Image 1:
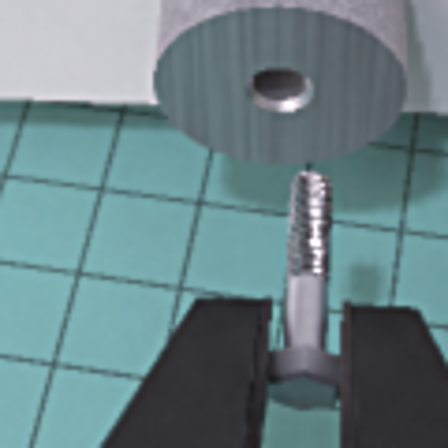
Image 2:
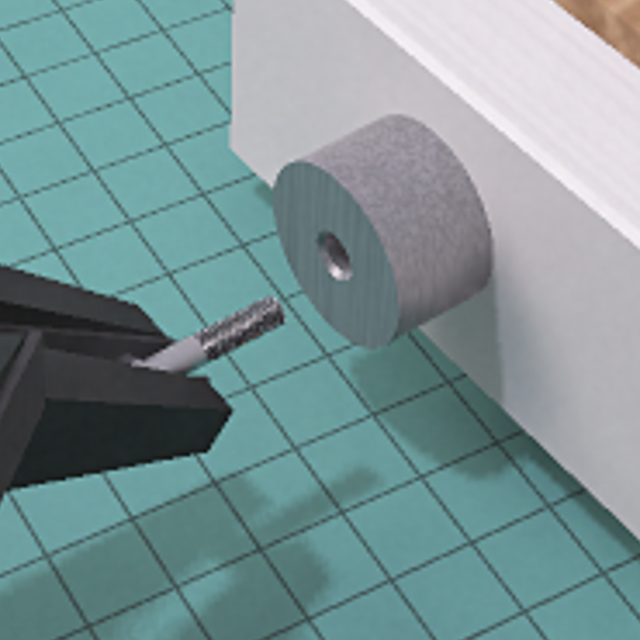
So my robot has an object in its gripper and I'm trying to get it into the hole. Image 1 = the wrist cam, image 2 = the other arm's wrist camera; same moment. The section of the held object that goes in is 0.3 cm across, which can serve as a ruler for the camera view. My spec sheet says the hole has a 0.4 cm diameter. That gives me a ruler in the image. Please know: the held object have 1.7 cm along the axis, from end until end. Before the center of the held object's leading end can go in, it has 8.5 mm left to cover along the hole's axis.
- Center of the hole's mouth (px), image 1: [279, 90]
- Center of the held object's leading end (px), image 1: [311, 183]
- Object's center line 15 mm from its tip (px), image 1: [303, 371]
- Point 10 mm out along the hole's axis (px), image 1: [274, 201]
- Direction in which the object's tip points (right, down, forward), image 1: [0.07, -0.79, 0.61]
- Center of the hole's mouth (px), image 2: [334, 255]
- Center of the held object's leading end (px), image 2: [276, 309]
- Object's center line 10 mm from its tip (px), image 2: [183, 358]
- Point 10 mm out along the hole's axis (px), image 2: [245, 302]
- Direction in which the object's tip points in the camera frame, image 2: [0.80, -0.37, 0.47]
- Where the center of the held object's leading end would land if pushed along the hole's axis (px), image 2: [351, 269]
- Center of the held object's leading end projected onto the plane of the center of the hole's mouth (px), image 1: [314, 88]
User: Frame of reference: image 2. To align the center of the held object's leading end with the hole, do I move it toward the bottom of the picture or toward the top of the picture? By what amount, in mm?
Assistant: Up, 2 mm
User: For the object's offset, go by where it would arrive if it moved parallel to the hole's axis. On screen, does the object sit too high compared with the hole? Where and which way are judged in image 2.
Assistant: No
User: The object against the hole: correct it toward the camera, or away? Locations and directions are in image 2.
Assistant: away
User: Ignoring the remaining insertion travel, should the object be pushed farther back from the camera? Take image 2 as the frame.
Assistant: Yes.
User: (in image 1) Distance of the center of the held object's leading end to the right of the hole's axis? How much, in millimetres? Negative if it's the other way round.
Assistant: 3
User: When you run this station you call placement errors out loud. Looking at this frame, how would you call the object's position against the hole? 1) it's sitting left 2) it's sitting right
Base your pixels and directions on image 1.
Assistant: 2
